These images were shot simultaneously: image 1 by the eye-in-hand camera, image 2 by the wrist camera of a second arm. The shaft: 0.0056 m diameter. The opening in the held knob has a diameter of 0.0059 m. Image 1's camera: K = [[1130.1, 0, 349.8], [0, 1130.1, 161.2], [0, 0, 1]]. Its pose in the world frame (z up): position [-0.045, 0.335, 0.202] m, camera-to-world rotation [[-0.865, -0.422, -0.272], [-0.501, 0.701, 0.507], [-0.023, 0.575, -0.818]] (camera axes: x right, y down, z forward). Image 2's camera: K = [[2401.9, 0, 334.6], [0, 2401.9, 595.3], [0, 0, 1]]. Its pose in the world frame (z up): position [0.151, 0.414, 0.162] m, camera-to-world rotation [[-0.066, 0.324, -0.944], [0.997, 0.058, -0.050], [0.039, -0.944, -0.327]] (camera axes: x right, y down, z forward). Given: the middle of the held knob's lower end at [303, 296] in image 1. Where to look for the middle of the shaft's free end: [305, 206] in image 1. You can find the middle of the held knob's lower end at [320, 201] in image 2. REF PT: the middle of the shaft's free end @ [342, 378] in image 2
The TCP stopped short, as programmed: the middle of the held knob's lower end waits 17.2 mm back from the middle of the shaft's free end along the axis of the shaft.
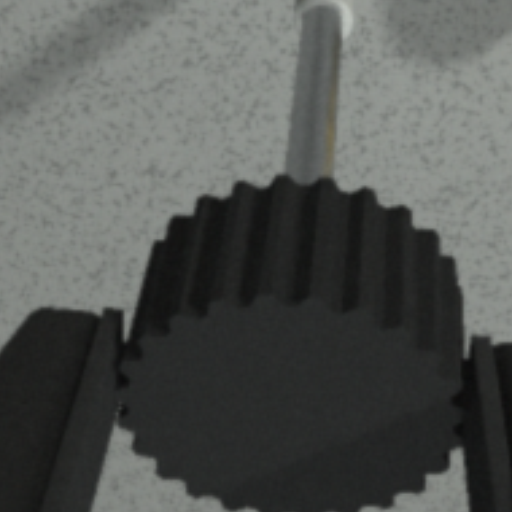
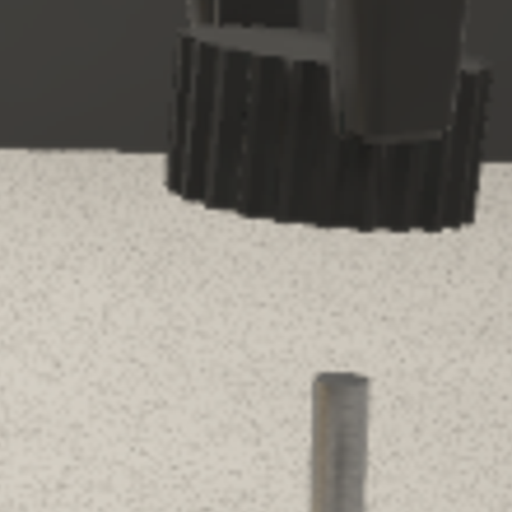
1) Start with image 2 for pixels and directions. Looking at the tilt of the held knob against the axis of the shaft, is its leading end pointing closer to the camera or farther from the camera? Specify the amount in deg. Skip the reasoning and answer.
Closer, 1 degree
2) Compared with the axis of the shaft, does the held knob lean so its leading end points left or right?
Left
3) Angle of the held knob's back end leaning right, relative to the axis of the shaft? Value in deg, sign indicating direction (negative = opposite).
4
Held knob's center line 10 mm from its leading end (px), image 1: [294, 379]
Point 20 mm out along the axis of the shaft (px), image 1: [293, 338]
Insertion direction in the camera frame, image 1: [0.02, -0.57, 0.82]
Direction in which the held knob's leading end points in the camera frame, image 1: [0.05, -0.63, 0.78]
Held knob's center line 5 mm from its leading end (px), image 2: [325, 148]
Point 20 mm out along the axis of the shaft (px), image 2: [350, 172]
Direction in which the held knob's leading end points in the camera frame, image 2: [-0.11, 0.94, 0.32]
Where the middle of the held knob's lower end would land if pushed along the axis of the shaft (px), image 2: [313, 379]
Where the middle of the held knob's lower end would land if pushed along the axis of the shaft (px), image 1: [312, 186]
